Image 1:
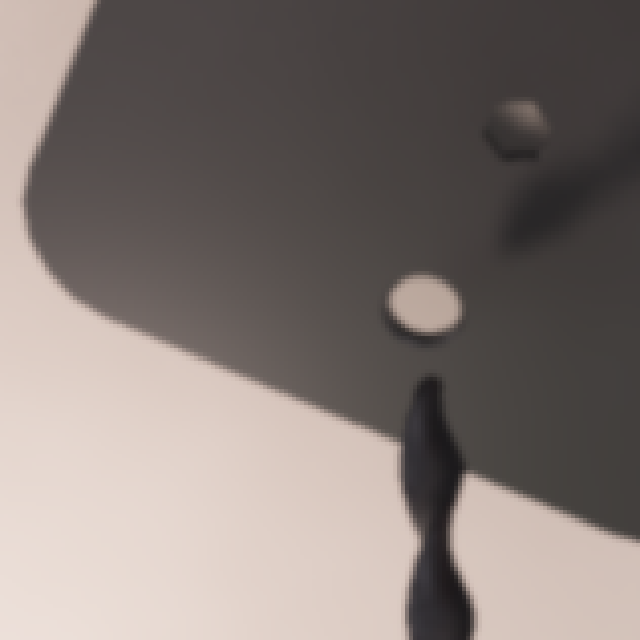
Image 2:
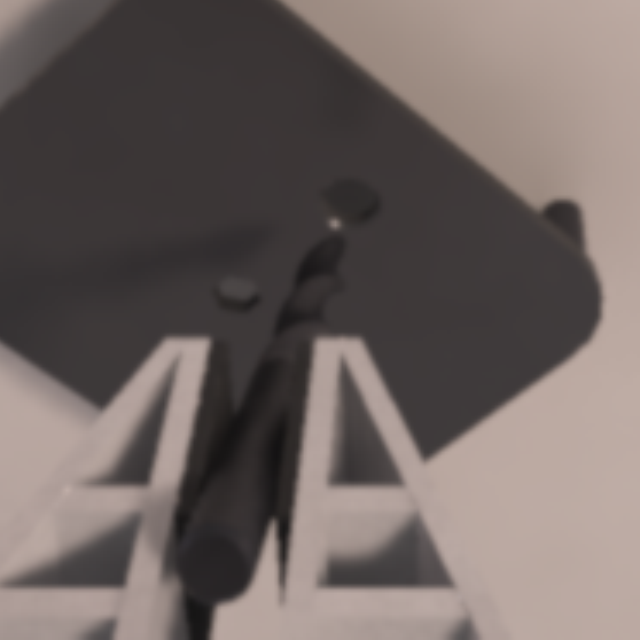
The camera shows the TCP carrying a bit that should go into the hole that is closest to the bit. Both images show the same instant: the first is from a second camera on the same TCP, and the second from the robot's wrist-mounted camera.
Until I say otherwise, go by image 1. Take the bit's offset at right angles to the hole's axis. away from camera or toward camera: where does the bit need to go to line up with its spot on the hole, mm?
toward camera, 1 mm
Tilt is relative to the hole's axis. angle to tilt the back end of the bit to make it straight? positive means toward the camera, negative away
+20.2°
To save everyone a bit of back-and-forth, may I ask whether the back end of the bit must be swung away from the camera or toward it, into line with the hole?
Toward
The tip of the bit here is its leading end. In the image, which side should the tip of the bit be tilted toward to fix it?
Right
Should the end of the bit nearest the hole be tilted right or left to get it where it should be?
right
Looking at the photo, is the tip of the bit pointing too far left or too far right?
It's pointing too far left.
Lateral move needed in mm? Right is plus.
-2 mm
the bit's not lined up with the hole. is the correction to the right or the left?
to the left
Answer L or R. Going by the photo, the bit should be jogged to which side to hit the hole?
L
